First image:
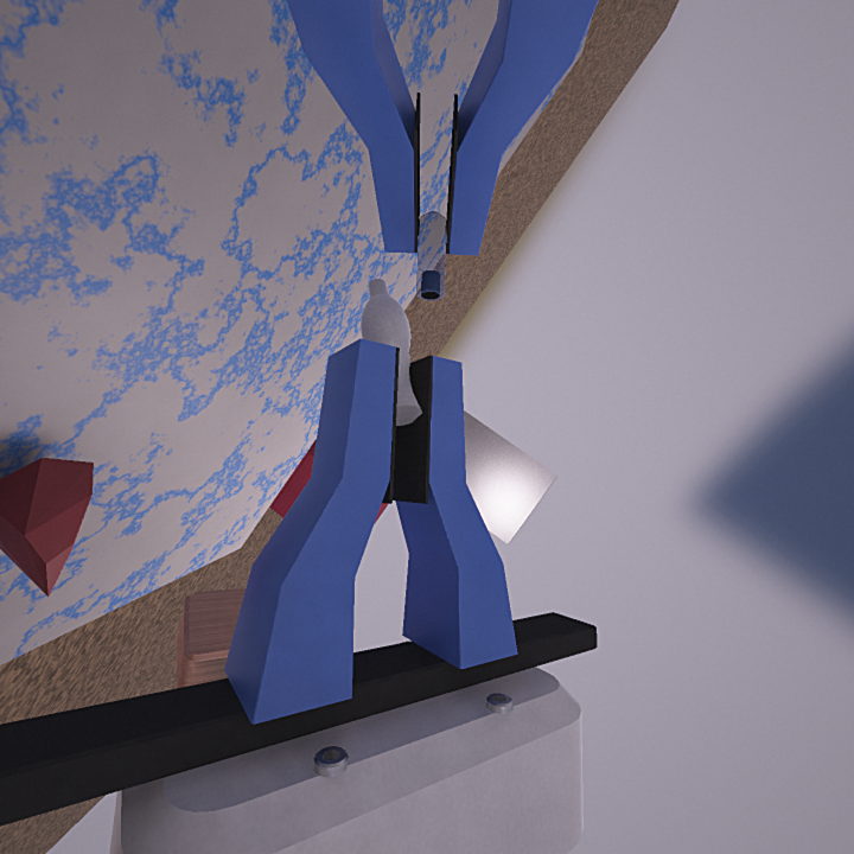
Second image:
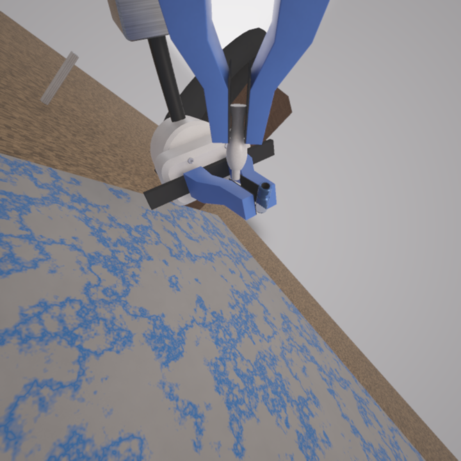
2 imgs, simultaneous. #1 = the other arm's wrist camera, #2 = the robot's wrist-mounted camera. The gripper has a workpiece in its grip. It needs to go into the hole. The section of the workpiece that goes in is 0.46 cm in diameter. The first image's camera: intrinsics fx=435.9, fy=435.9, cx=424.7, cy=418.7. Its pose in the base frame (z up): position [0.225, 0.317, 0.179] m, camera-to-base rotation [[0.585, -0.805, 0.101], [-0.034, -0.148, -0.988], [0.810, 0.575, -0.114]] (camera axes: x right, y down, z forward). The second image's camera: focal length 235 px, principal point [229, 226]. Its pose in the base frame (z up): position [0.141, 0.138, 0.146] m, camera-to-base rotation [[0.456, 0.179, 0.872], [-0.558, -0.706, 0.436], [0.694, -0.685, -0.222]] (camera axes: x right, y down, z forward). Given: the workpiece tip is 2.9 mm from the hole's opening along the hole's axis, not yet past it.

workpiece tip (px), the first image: [377, 285]
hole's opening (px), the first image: [430, 295]
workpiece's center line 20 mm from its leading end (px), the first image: [389, 348]
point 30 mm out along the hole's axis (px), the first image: [426, 401]
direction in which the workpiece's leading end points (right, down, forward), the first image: [-0.19, -0.87, 0.46]
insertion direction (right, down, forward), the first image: [0.04, -0.99, 0.15]
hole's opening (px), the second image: [265, 185]
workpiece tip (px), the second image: [235, 178]
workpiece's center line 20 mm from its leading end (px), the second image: [237, 143]
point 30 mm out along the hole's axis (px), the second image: [274, 142]
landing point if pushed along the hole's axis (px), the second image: [235, 182]
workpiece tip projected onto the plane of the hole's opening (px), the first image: [377, 274]

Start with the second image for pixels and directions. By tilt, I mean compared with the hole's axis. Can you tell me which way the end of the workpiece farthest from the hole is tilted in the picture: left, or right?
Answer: Left

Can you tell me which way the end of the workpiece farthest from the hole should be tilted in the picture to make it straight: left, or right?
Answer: Right

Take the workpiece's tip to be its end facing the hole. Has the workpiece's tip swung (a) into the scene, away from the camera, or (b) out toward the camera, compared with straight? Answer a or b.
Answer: b

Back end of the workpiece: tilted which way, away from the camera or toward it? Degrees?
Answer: Away from the camera, 23°

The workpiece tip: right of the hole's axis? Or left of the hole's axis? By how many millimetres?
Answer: 17.6 mm left
